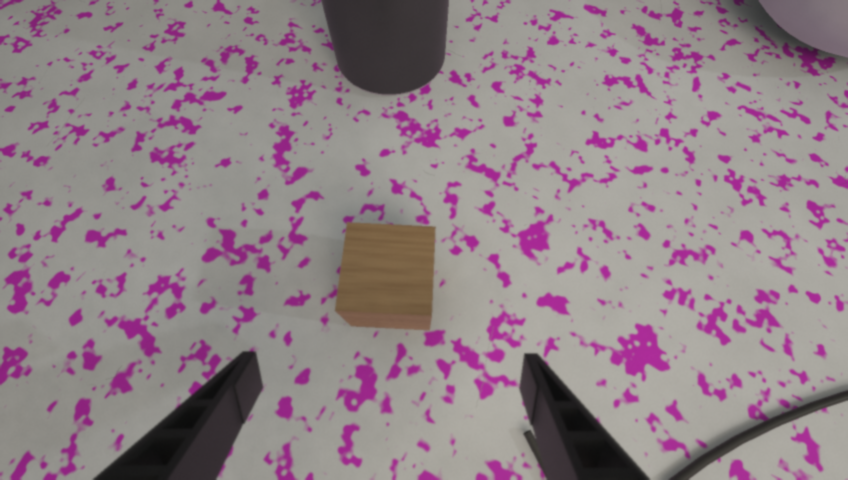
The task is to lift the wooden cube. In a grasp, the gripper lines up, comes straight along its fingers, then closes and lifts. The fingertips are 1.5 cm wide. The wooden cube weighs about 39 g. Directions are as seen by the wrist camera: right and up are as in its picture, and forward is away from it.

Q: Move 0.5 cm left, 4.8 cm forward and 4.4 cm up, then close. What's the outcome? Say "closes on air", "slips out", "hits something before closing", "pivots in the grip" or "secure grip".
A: secure grip

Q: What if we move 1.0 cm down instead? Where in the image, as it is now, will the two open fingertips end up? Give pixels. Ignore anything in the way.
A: [260, 398] and [521, 399]

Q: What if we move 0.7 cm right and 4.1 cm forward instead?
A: [317, 337] and [514, 339]

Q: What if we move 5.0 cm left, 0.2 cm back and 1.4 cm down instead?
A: [105, 415] and [371, 417]
